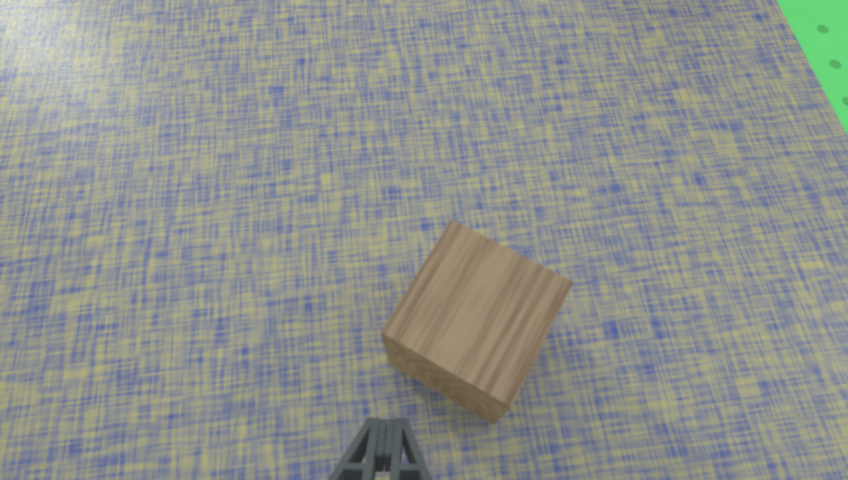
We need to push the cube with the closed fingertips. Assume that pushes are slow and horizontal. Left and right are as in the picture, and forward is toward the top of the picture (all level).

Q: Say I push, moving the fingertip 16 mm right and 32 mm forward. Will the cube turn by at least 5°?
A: Yes

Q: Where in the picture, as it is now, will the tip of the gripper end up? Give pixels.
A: (442, 315)

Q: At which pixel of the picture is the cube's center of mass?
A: (473, 326)

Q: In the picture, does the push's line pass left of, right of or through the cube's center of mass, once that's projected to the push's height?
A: Left of it
